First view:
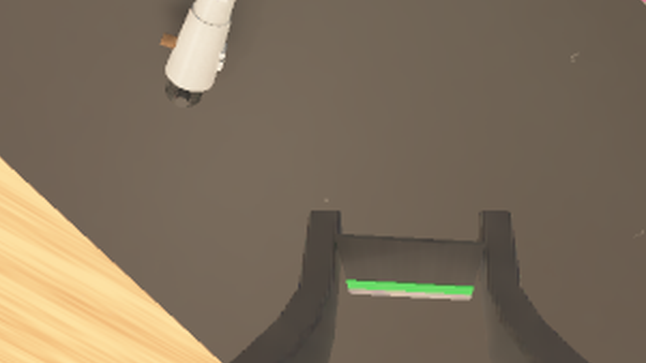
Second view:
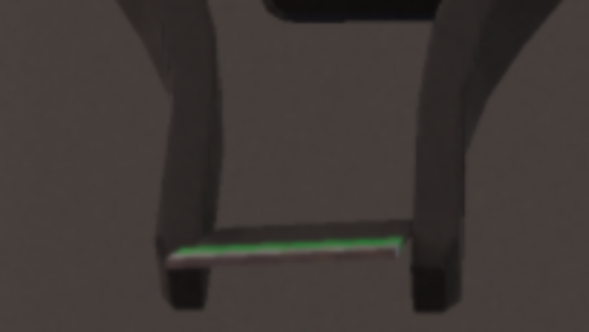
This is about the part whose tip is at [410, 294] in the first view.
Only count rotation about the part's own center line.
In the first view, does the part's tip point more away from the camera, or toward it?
away
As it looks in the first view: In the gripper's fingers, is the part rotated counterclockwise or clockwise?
clockwise
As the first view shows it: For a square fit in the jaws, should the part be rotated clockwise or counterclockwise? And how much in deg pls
counterclockwise, 3°
